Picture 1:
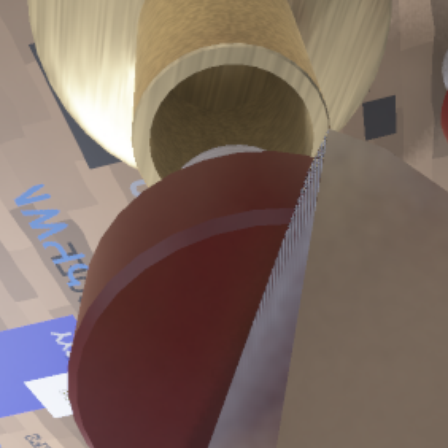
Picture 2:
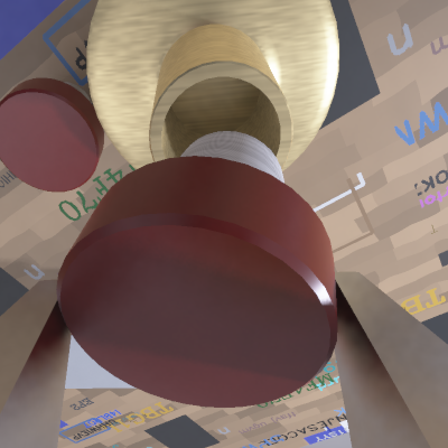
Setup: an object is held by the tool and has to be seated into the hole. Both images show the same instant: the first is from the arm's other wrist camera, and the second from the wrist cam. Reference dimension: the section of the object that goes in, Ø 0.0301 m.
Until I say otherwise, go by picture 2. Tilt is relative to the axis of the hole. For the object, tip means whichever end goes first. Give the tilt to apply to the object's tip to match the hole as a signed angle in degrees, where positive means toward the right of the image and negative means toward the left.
-12°
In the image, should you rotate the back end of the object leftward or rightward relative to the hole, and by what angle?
Rightward, 12°
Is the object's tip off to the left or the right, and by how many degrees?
The right, 12°
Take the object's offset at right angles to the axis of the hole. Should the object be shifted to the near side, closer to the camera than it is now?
Yes
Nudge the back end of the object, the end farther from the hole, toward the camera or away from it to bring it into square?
Toward the camera
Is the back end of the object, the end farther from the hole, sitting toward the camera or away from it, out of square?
Away from it
